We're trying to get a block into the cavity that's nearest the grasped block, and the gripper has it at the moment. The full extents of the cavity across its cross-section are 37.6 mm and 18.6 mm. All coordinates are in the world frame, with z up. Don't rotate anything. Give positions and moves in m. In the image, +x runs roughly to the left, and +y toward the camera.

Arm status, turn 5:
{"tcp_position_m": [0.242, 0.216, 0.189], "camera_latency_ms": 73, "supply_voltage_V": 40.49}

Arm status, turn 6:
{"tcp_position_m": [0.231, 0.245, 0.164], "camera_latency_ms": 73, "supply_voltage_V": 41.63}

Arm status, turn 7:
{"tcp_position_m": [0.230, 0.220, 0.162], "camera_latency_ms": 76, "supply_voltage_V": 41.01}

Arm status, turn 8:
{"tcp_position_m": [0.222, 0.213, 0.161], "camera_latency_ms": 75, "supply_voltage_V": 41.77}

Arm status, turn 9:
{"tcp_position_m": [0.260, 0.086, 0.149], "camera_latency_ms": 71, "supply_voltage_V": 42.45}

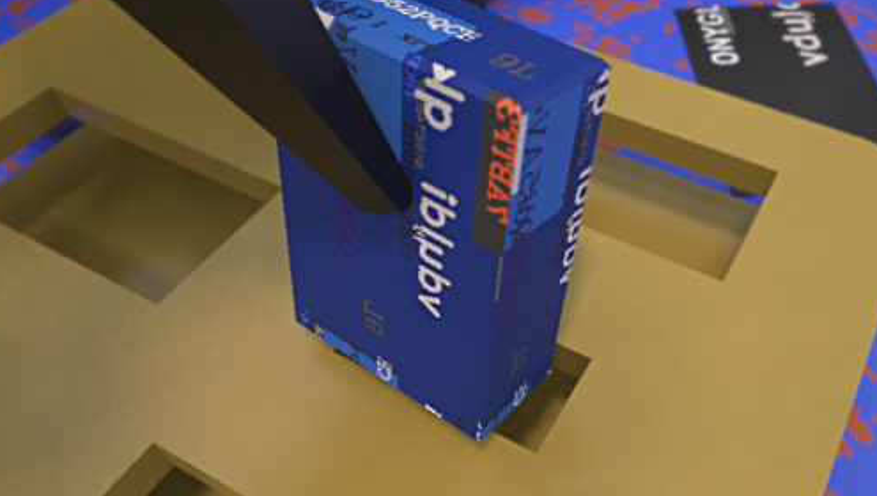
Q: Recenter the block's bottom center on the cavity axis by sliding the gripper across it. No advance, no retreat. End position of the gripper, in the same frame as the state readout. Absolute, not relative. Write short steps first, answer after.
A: Now at [0.260, 0.086, 0.149]
Move by [-0.006, 0.000, 0.000]
x: 0.260 - 0.006 = 0.254
y: 0.086 + 0.000 = 0.086
z: 0.149 + 0.000 = 0.149
So: [0.254, 0.086, 0.149]
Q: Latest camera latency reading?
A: 71 ms
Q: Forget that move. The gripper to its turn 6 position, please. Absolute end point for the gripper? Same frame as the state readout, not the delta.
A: [0.231, 0.245, 0.164]
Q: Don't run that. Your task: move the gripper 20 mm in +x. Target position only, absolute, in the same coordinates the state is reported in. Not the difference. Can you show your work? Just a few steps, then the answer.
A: Now at [0.260, 0.086, 0.149]
Move by [0.020, 0.000, 0.000]
x: 0.260 + 0.020 = 0.280
y: 0.086 + 0.000 = 0.086
z: 0.149 + 0.000 = 0.149
So: [0.280, 0.086, 0.149]
